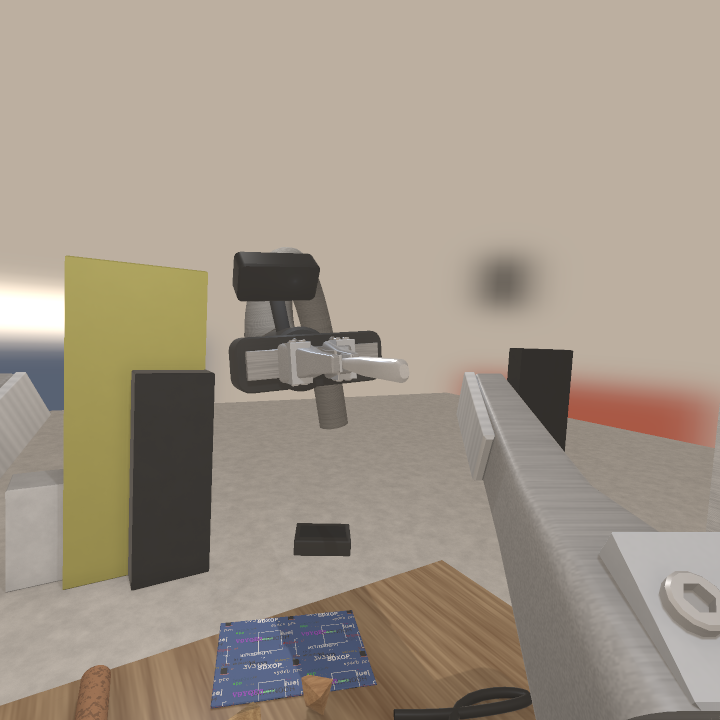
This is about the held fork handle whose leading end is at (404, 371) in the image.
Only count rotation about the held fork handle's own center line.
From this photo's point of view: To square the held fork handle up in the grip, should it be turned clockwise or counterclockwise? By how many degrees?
clockwise, 5°
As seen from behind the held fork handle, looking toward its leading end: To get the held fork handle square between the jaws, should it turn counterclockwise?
yes
